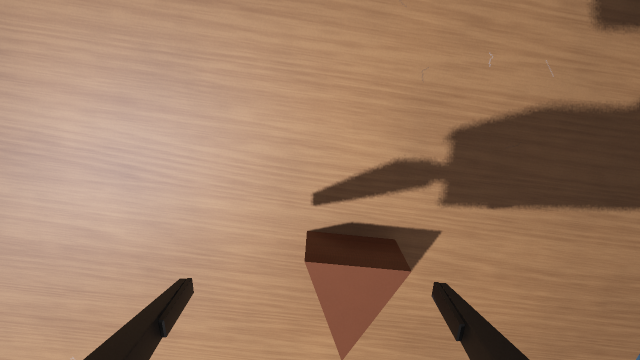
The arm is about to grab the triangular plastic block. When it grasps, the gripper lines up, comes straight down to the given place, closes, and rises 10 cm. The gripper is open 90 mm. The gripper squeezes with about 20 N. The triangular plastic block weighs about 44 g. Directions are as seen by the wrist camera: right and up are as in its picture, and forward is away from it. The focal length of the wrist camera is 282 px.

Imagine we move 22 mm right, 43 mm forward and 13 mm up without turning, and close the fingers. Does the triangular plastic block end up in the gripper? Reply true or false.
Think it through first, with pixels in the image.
Open fingertips: (270, 229) and (440, 233)
Their height above the table: 13 mm
Way in: clear.
Between the pads: nothing. They close 4 mm to the side of it.
Answer: false
